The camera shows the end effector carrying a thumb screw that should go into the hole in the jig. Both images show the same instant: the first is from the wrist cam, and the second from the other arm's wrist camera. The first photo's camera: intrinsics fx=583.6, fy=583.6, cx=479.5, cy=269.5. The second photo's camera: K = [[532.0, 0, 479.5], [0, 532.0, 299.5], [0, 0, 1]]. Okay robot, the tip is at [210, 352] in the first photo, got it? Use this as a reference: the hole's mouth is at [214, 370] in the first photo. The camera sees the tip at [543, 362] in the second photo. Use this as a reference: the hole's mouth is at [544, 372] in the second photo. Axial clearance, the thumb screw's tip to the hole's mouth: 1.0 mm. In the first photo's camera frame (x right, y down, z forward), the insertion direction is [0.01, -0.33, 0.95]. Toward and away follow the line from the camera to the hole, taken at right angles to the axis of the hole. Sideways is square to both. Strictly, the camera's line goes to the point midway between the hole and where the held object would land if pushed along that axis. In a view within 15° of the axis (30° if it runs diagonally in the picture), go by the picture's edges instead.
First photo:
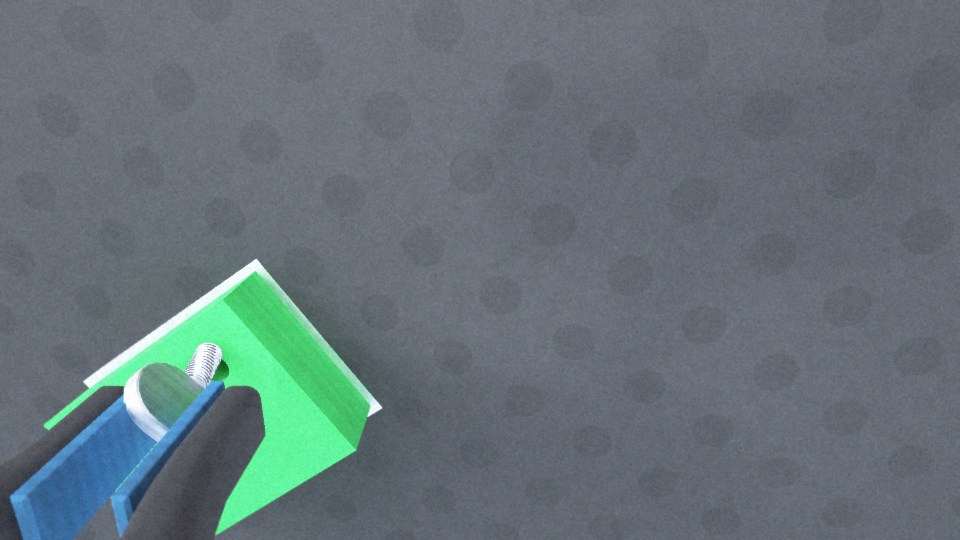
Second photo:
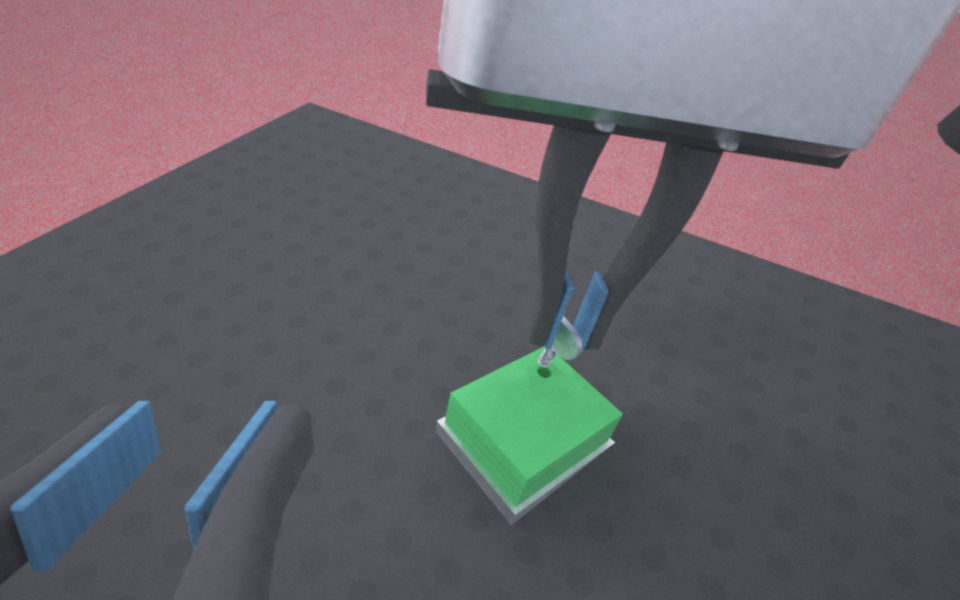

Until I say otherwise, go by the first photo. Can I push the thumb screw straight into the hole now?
No. Tilt the thumb screw's tail end 10° left, pivoting on its tip. Shift the thumb screw 3 mm right and 3 mm to the far side. Then guide it straight in.
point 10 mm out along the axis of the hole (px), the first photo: [191, 396]
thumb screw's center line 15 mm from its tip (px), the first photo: [184, 402]
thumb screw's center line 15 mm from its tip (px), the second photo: [558, 339]
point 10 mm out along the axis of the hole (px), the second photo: [551, 354]
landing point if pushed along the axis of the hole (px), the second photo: [542, 363]
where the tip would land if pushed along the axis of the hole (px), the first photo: [212, 350]

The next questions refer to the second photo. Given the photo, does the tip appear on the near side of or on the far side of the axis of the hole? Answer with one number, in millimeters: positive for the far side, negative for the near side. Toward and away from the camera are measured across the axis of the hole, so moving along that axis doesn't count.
4
